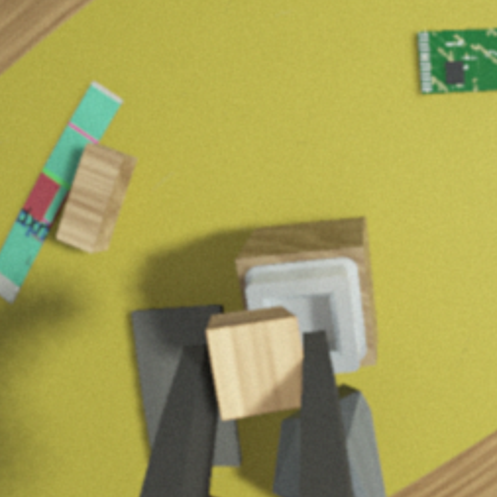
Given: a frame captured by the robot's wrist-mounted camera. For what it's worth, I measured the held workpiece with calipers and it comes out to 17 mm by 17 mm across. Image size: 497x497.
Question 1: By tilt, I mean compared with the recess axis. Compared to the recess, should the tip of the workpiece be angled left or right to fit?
Right.

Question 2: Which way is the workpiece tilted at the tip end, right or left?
Left

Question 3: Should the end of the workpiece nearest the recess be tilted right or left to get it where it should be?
right

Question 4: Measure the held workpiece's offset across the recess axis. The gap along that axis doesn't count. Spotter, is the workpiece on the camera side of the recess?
Yes

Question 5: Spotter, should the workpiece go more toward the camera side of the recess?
No

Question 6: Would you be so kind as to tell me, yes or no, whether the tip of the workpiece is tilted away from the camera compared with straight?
Yes

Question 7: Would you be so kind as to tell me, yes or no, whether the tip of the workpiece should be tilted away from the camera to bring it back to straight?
No

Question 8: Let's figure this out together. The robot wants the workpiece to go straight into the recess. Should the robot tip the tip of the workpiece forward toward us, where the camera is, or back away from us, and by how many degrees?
Forward toward us, 20 degrees.

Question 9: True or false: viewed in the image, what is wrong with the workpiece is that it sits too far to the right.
False

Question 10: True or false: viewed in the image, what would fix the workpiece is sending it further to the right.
True

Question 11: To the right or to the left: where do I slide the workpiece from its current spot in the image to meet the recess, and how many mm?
To the right, 11.9 mm
